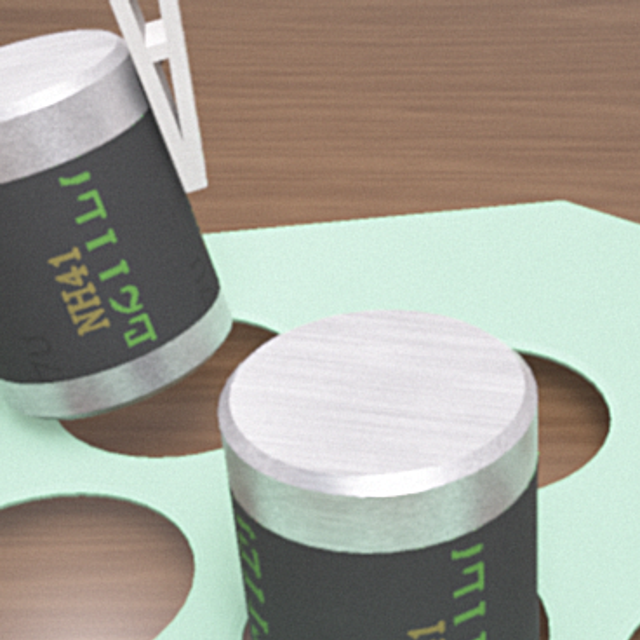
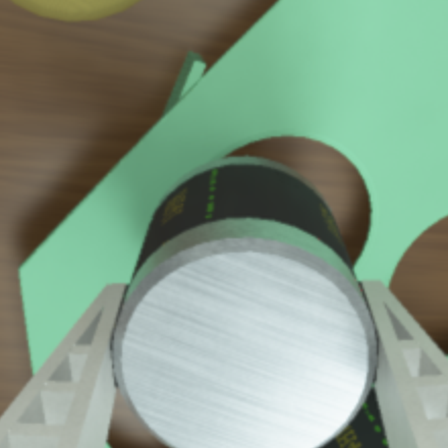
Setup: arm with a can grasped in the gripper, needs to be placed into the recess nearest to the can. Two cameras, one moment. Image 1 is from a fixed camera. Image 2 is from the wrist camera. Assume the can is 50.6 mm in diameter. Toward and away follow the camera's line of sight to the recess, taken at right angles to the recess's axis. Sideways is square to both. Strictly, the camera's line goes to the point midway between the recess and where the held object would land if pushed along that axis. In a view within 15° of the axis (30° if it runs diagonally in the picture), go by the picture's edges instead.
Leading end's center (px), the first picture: (121, 360)
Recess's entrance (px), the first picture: (180, 379)
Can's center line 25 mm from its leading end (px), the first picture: (77, 255)
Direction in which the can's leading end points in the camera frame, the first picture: [0.23, 0.84, 0.50]
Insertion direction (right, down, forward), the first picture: [0.00, 0.81, 0.58]
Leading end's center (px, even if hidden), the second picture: (243, 247)
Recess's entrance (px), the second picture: (279, 231)
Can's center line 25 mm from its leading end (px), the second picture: (243, 284)
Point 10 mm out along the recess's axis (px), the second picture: (289, 248)
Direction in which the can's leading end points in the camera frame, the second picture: [-0.03, -0.22, 0.97]
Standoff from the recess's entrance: 6.7 mm
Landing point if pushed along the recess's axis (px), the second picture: (237, 236)
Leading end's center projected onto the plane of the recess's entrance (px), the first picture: (126, 386)
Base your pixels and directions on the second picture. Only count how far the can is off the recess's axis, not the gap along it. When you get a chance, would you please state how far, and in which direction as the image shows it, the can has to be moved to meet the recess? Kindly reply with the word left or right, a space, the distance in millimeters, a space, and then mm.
right 10.7 mm
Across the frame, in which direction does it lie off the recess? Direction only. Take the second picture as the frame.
left
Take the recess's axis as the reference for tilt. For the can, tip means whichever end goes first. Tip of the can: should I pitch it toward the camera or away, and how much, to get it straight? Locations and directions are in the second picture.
Toward, 12°
